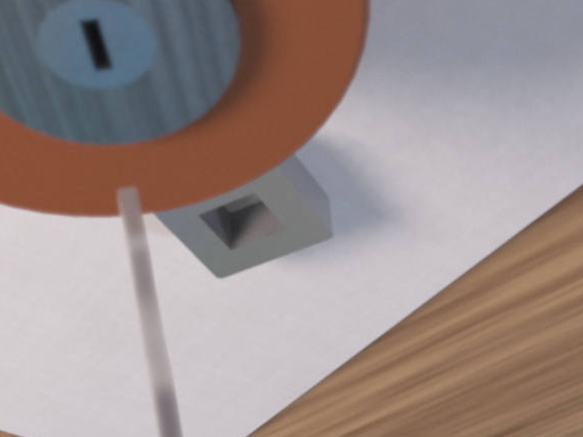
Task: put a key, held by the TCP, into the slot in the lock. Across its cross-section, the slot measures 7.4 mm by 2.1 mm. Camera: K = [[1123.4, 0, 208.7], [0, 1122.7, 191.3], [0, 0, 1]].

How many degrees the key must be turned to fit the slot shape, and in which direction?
10° counterclockwise

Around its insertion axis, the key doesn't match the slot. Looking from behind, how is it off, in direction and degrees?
Clockwise by 10°

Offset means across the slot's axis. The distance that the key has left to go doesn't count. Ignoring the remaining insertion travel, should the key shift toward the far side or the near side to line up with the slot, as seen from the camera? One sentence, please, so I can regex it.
It should shift toward the near side.

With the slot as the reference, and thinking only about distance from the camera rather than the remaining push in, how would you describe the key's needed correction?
Closer to the camera

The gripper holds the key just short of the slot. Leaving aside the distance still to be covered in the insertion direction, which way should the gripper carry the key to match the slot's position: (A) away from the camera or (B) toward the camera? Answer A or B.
B

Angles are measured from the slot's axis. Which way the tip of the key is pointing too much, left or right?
It points too much to the left.

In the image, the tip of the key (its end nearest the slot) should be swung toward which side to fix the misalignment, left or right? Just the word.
right

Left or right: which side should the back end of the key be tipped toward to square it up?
Left

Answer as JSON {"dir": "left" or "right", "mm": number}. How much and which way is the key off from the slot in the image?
{"dir": "right", "mm": 4.6}

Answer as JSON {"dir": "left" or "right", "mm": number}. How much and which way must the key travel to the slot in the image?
{"dir": "left", "mm": 4.6}

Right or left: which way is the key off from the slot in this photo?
It's off to the right.

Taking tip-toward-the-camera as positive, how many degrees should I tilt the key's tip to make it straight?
-5 degrees
